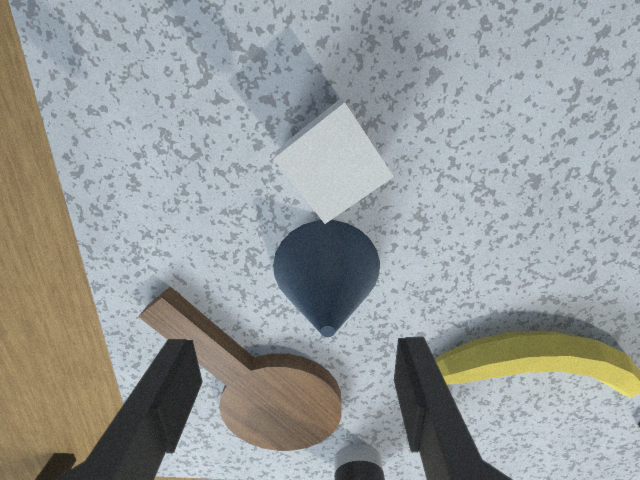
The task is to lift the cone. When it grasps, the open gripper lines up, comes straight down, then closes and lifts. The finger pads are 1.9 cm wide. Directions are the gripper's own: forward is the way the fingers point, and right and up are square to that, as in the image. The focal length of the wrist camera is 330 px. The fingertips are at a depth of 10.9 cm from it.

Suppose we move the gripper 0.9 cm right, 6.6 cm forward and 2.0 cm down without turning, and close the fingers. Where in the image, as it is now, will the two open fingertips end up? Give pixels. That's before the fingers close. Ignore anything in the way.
(264, 295) and (385, 294)

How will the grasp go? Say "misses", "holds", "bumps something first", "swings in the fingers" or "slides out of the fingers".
slides out of the fingers

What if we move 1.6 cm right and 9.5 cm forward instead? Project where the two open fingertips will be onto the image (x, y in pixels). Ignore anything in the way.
(279, 238) and (389, 237)

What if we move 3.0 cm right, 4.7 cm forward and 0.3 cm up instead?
(297, 276) and (441, 274)

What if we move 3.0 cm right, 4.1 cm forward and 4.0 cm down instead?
(301, 358) and (433, 357)

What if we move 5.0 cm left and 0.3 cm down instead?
(54, 368) and (246, 366)

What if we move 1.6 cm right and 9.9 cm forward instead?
(281, 235) and (389, 234)

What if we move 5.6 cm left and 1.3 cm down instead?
(45, 390) and (229, 389)

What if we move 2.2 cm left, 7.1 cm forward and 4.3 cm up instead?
(186, 178) and (324, 176)

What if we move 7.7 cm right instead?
(432, 358) and (633, 357)
